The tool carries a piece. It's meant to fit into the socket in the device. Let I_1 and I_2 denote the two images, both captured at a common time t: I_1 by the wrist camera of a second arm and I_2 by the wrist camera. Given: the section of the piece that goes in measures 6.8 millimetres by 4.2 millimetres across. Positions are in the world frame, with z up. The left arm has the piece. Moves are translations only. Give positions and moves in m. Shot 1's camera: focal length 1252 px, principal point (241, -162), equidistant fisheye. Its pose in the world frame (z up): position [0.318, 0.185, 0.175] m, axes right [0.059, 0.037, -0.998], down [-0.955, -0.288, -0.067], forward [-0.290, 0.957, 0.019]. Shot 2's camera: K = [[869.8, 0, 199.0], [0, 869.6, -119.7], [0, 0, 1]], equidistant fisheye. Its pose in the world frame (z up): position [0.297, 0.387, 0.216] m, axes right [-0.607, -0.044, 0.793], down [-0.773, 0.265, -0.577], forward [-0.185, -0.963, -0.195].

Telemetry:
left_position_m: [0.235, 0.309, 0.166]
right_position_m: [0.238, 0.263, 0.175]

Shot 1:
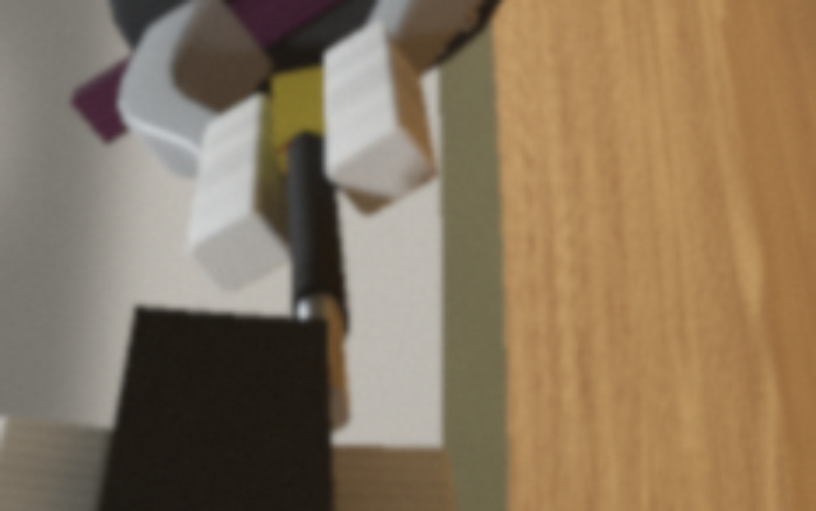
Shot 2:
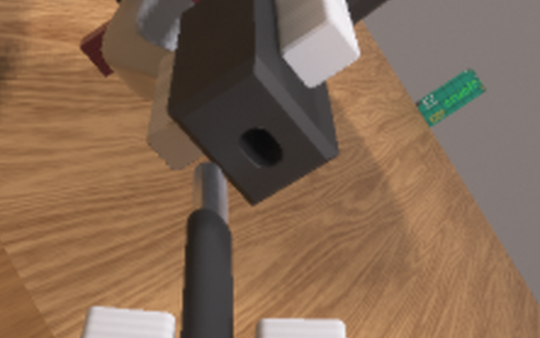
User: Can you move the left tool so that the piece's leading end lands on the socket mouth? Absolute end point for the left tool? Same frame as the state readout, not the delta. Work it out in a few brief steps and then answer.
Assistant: Now at [0.235, 0.309, 0.166]
Move by [0.000, 0.000, 0.010]
x: 0.235 + 0.000 = 0.235
y: 0.309 + 0.000 = 0.309
z: 0.166 + 0.010 = 0.176
So: [0.235, 0.309, 0.176]

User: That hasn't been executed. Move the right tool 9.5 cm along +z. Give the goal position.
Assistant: [0.238, 0.263, 0.270]
